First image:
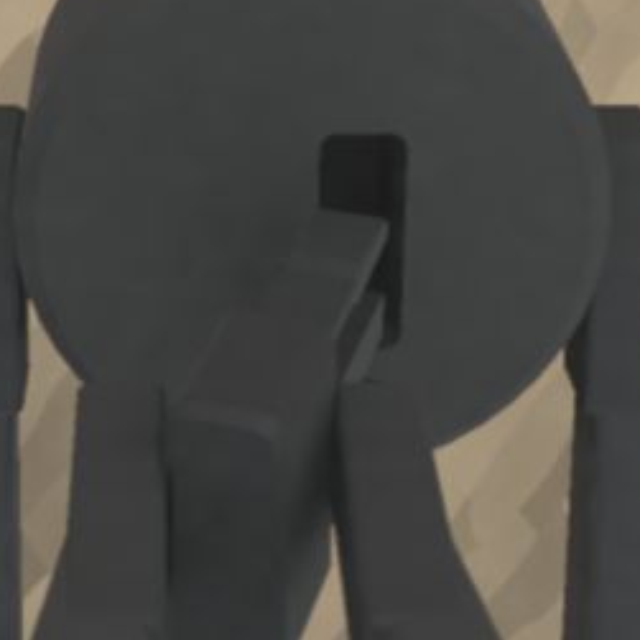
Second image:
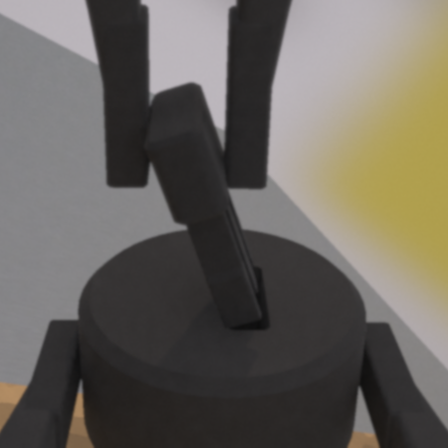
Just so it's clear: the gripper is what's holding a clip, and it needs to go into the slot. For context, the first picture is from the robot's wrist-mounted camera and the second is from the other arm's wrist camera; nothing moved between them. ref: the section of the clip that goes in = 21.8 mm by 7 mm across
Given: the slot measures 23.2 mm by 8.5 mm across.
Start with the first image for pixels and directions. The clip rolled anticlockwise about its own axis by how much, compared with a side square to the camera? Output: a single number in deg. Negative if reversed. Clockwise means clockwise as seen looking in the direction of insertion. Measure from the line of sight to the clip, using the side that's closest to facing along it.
22
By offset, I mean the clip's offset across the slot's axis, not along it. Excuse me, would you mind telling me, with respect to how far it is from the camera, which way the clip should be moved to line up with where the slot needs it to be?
Nearer the camera
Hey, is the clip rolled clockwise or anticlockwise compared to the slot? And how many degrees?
0°
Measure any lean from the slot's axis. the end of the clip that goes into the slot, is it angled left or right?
right
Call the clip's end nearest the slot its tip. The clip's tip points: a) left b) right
b
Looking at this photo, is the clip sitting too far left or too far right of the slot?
It's sitting too far left.
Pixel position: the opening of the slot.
(360, 243)
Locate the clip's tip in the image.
(348, 305)
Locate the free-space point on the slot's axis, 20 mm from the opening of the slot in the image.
(381, 348)
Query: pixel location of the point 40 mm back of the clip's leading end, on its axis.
(223, 553)
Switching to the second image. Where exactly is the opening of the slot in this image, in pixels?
(245, 296)
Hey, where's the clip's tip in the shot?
(240, 293)
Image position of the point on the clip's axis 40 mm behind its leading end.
(174, 111)
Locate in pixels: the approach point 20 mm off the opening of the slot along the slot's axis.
(249, 208)
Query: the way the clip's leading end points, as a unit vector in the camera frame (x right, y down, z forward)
[0.31, 0.87, 0.39]
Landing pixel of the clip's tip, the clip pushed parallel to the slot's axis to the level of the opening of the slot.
(239, 309)
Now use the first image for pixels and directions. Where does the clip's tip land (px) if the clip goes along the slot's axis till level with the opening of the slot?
(345, 286)
